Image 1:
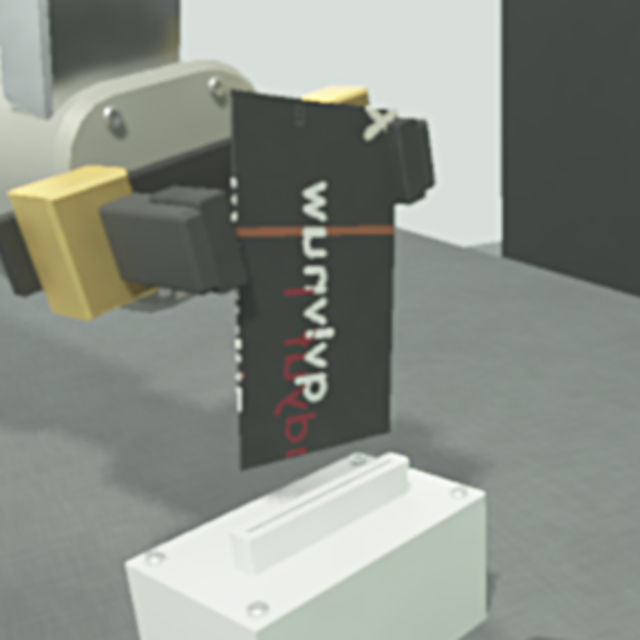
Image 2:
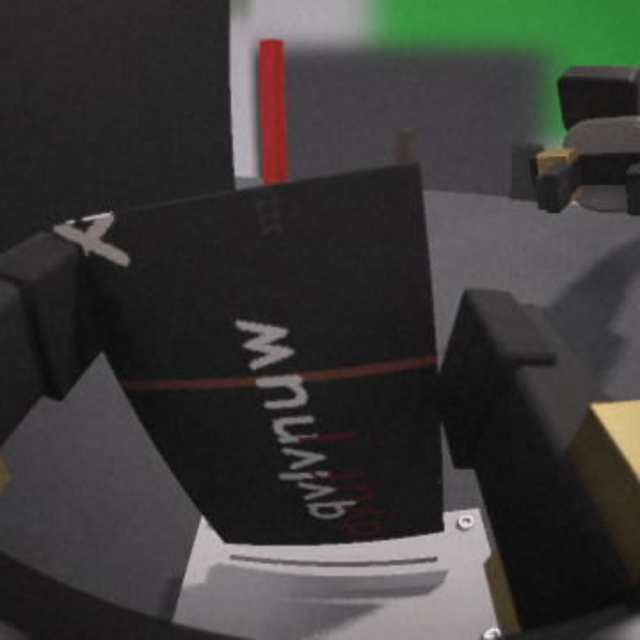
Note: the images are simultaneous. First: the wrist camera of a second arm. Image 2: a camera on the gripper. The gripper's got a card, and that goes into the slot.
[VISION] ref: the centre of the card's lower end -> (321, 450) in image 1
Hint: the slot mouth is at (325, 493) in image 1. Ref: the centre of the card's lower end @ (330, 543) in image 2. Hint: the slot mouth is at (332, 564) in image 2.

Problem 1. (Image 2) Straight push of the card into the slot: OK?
No. Swing the card's back end 8.6° to the right, pivoting on its tip. Then slide it straight in.
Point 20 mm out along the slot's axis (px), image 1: (318, 424)
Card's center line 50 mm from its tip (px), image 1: (321, 256)
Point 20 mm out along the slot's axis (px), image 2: (328, 529)
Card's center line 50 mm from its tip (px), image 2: (272, 407)
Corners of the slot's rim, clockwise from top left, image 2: (232, 554), (434, 556), (435, 562), (230, 559)
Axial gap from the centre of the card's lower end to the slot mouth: 12.6 mm
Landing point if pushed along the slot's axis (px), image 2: (332, 564)
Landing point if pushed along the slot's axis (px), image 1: (325, 493)
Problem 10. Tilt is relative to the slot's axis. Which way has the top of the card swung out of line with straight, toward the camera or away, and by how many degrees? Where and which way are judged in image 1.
Away from the camera, 6.9°
